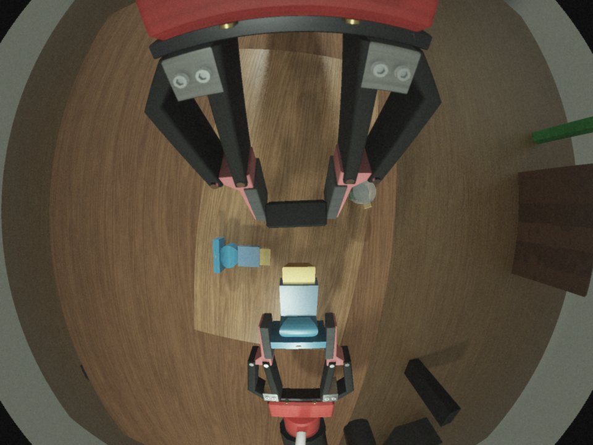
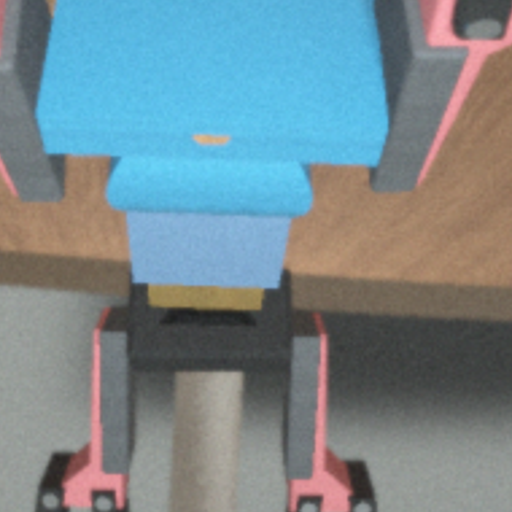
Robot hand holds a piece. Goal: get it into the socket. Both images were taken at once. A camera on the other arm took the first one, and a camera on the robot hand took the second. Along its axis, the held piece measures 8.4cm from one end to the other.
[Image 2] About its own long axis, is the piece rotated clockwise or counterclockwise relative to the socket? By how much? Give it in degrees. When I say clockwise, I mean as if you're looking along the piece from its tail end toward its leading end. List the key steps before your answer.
Across its leading end, its midline runs from (154, 293) to (256, 297)
Matched to the socket, that would run from (154, 294) to (256, 296)
So it's rolled about 1° clockwise
Answer: clockwise, 1°

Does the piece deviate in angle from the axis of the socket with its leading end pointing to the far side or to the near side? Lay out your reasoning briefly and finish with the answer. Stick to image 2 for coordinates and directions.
If it were straight, the piece would be seen about 19° from end-on
It's seen about 26° from end-on
Its tail end leans 26 - 19 = 7° to the far side, so its leading end points to the near side
Answer: near side

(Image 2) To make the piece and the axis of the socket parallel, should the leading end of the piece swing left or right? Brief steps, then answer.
Leading end at (205, 295)
50 mm back along its center line: (210, 171)
If it were straight, that would be at (198, 204)
The difference has a component of 13.7 px right
At about 5.62 px/mm, that's 13.7 / 5.62 = 2.4 mm
Its tail end leans asin(2.4 / 50) = 3° that way, so its leading end points left
Answer: right

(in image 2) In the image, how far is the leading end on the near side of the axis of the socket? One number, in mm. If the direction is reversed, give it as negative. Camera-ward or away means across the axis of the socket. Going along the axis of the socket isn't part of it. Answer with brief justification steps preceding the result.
Image 2: leading end at (205, 295), socket at (208, 310)
Image 1: leading end at (298, 264), socket at (297, 224)
Let g be the gap along the axis, d the offset away from image 2's camera, and s the offset to the right in image 2
s ≈ -0.3 mm
In image 2 it looks 3.6 mm out along the axis: 0.3 g + 0.95 d = 3.6
In image 1 it looks 30.7 mm out along the axis: 0.98 g - 0.19 d - 0.02 s = 30.7
Solving: g = 30.2 mm, d = -5.7 mm
Answer: 5.7
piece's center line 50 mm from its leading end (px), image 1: (298, 313)
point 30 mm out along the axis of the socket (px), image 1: (298, 261)
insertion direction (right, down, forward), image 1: [-0.04, -0.98, -0.18]
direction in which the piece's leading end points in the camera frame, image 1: [-0.01, -0.95, -0.32]
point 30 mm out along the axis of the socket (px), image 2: (205, 271)
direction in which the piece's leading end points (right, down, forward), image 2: [-0.01, 0.55, 0.84]
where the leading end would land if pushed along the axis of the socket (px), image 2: (208, 332)
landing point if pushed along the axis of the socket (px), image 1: (297, 225)

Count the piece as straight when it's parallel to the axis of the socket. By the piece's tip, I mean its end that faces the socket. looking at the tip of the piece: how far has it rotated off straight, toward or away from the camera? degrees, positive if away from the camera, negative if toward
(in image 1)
-8°
